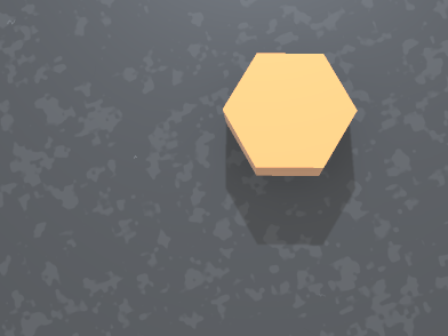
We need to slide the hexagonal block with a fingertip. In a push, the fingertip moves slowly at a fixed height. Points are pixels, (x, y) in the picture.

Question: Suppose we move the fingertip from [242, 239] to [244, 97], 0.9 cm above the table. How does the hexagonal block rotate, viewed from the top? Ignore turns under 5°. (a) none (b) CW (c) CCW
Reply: b
